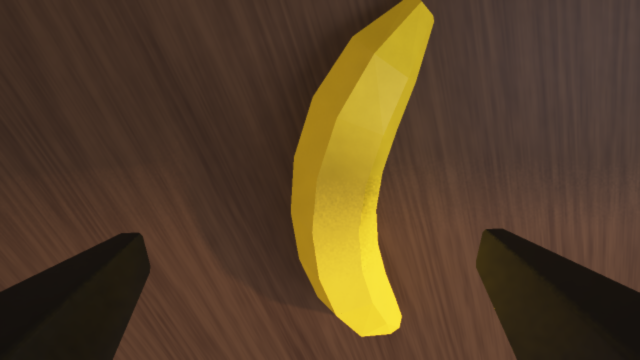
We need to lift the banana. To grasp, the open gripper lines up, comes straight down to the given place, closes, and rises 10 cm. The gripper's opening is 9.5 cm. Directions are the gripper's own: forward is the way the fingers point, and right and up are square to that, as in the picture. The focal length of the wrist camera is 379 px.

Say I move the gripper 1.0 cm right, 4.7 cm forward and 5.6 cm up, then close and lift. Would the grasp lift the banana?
No
